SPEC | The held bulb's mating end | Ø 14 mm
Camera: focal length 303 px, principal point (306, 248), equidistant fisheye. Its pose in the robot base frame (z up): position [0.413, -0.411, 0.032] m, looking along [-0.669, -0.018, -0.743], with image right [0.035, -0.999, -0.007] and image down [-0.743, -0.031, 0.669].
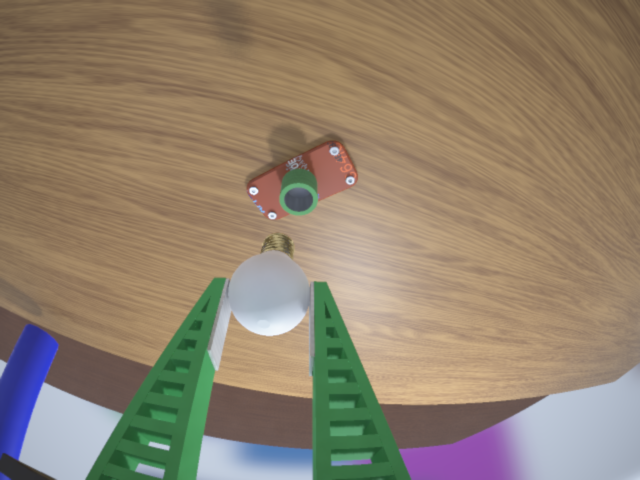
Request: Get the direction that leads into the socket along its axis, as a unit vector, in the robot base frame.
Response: [0.00, 0.00, -1.00]
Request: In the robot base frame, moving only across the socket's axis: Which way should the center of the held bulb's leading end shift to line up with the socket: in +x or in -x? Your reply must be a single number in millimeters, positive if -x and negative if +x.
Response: 0.8
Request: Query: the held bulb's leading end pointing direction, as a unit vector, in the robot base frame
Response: [-0.15, -0.03, -0.99]
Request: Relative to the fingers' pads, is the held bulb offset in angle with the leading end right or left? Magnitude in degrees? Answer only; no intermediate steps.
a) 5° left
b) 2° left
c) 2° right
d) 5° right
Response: c
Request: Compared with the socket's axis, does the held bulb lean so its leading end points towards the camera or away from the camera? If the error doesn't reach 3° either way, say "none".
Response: away
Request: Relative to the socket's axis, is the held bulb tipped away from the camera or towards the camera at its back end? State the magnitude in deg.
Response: towards, 9°
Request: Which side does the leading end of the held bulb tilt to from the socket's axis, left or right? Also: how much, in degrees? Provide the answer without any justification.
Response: right, 2°
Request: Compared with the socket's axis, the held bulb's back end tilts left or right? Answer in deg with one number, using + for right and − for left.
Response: -2
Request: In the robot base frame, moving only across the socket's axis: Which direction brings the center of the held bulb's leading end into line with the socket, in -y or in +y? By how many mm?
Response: -y, 7.4 mm
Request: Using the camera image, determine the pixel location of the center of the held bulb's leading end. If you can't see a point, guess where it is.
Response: (278, 245)
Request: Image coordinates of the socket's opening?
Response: (298, 199)
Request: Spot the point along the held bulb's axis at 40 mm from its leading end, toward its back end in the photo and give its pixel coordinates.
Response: (265, 312)
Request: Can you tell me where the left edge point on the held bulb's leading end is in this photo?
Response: (263, 244)
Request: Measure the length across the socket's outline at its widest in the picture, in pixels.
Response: 29 px
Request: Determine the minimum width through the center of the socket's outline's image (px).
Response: 24 px
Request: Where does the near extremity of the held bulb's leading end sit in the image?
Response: (279, 232)
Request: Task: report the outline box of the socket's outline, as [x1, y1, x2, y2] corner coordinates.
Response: [284, 187, 313, 211]
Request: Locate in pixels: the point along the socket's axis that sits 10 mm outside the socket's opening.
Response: (298, 210)
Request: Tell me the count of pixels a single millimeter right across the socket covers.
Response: 1.9
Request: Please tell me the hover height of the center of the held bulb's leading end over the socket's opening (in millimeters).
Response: 37.6 mm
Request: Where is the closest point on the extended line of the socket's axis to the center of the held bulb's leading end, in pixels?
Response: (296, 247)
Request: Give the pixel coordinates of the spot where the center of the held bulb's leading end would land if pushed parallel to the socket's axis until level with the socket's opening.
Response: (284, 198)
